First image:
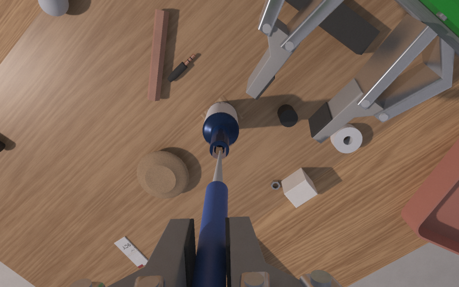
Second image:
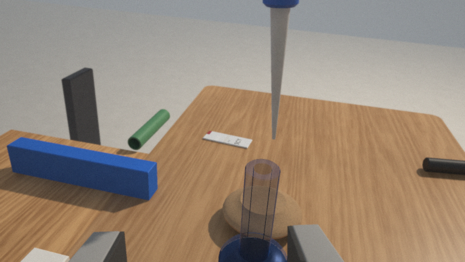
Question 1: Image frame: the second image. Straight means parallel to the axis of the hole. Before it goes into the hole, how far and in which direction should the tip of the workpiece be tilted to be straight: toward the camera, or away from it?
5° away from the camera
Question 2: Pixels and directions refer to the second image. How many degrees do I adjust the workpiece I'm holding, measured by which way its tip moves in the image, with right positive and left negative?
-3°
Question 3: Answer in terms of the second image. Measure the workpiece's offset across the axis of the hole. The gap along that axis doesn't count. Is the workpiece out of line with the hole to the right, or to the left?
right
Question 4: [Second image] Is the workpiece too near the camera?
Yes
